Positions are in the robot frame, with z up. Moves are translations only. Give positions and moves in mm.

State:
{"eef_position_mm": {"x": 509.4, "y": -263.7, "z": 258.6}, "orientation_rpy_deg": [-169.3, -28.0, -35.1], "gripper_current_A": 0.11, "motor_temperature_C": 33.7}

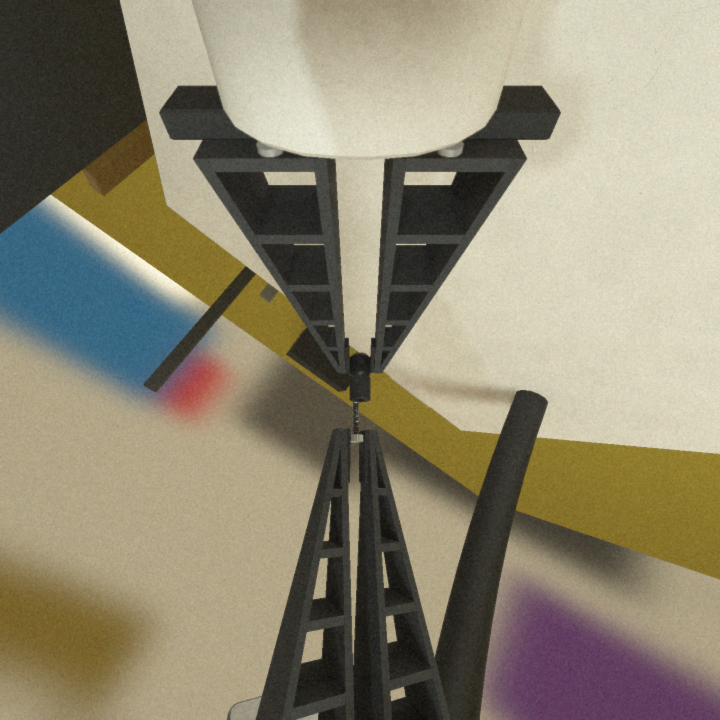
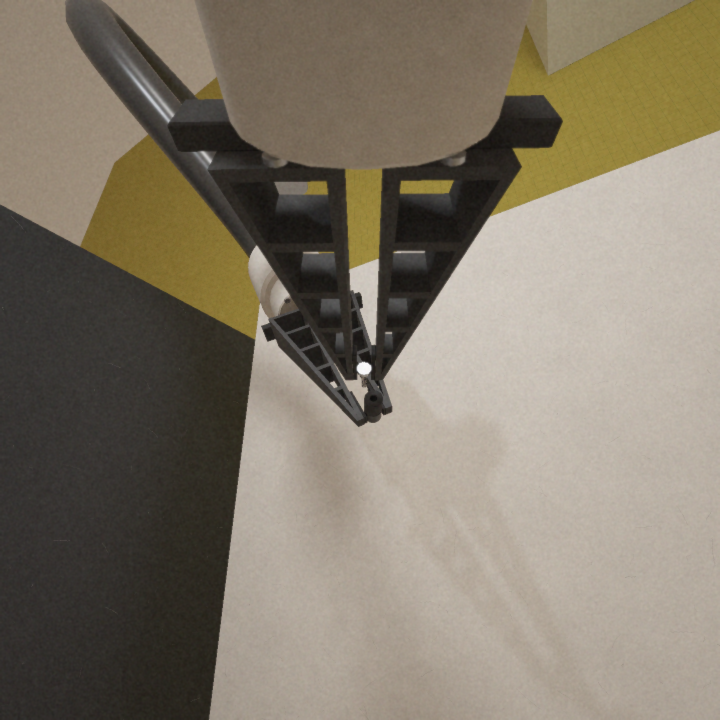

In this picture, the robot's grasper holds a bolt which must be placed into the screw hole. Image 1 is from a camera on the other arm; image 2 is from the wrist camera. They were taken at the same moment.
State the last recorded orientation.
[-169.3, -28.0, -35.1]
